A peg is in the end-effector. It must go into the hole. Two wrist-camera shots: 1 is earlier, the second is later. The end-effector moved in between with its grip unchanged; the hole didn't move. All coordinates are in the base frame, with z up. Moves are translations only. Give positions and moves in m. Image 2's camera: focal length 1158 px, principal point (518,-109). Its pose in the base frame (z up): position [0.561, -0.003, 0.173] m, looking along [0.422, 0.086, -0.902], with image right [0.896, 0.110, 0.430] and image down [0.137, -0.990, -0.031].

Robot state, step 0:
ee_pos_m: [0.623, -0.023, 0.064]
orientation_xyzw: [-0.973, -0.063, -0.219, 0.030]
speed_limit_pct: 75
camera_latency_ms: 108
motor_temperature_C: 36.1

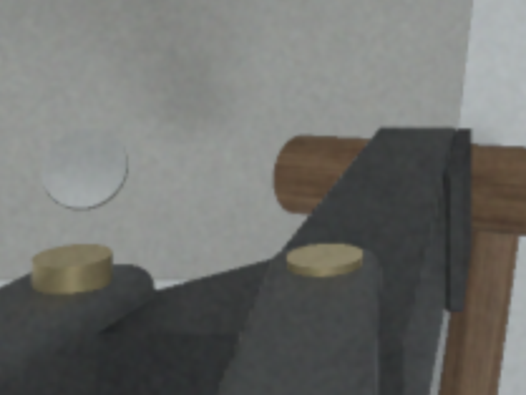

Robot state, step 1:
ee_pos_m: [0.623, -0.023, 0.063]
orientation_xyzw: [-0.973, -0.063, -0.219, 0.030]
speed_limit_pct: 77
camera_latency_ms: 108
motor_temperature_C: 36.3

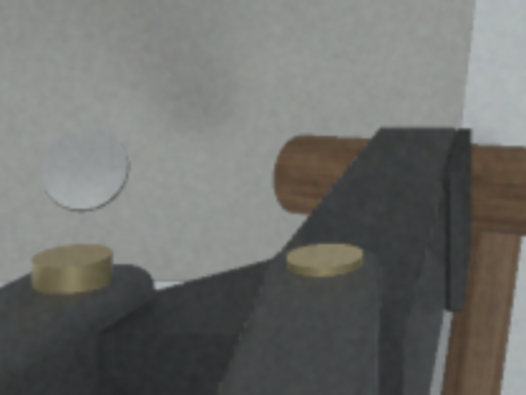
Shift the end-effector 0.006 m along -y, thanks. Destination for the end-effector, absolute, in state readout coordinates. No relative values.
[0.623, -0.029, 0.063]

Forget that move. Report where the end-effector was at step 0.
[0.623, -0.023, 0.064]
